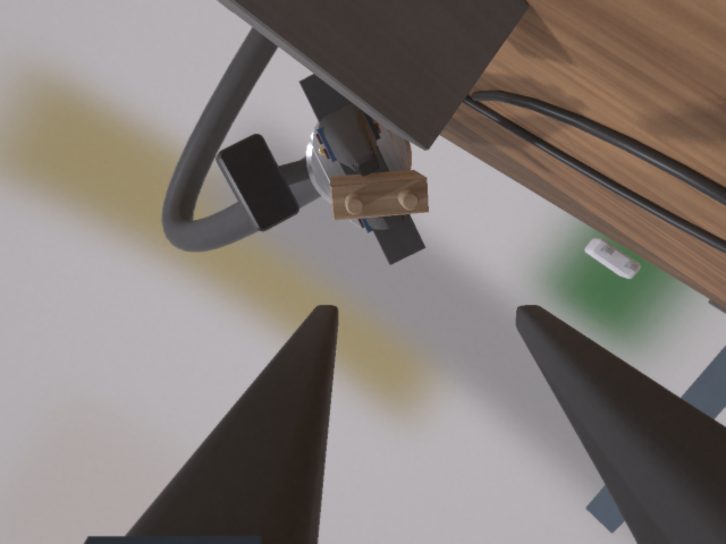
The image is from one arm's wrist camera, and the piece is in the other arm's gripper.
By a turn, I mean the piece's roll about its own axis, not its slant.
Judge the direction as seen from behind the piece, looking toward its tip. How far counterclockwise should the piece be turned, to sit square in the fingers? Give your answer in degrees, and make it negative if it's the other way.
-22
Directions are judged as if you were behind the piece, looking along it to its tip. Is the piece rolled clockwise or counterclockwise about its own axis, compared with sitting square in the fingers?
Counterclockwise
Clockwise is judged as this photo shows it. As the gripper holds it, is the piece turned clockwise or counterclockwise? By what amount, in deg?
Clockwise, 22°
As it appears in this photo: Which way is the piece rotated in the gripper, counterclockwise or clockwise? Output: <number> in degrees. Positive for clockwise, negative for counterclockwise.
22
